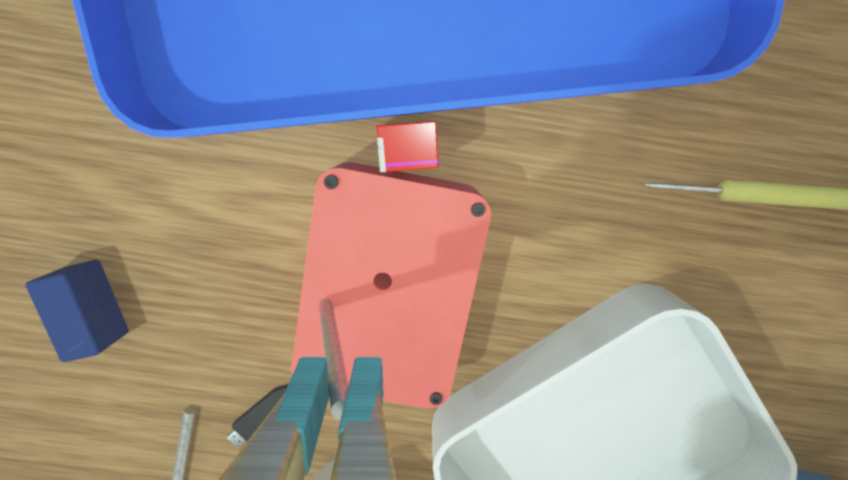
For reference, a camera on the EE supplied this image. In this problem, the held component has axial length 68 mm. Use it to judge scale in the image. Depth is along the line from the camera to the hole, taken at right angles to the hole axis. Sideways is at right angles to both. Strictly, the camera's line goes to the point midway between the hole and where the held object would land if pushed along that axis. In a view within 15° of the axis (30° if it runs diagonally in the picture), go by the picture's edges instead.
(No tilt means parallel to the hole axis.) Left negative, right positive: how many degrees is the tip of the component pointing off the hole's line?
-14°

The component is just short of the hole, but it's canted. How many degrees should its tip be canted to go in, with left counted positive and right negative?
-14°

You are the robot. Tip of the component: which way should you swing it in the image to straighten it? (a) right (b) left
a

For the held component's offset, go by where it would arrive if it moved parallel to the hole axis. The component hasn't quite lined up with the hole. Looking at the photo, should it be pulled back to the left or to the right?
It should be pulled back to the right.

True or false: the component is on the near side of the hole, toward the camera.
False
